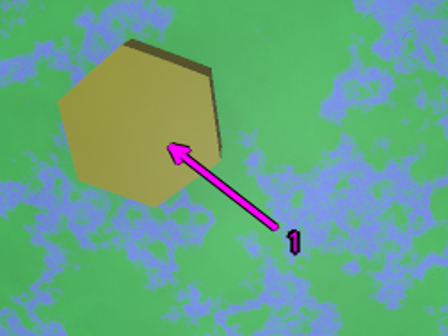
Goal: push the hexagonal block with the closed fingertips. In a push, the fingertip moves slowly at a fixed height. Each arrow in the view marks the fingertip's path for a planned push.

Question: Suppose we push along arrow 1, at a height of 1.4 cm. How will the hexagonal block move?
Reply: It slides along with almost no turn.
